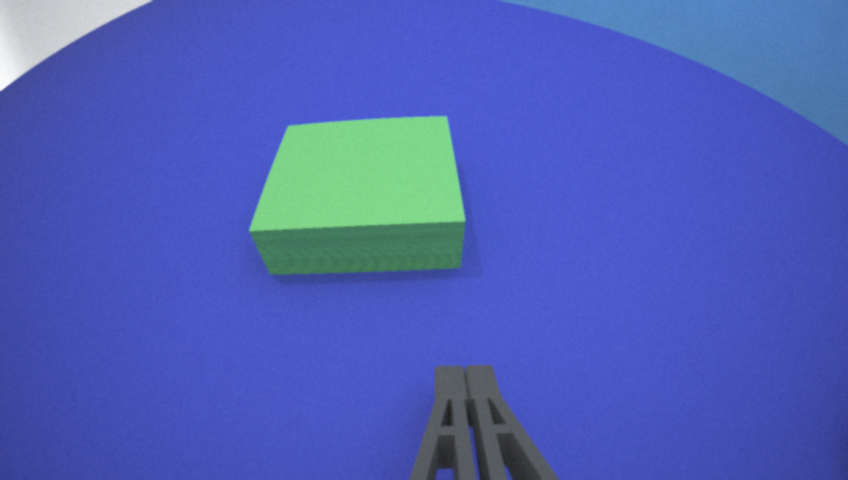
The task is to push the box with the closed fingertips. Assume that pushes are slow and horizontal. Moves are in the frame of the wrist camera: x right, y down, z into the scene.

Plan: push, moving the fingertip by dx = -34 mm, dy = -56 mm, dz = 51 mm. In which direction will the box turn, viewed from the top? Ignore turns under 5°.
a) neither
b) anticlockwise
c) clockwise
a

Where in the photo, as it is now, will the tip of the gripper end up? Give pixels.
[366, 198]

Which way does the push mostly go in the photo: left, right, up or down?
up

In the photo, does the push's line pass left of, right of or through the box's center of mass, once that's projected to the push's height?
Through it

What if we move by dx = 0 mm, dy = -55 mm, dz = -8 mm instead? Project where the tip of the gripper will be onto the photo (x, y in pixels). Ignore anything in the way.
[468, 181]

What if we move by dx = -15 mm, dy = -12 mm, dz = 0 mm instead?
[412, 340]
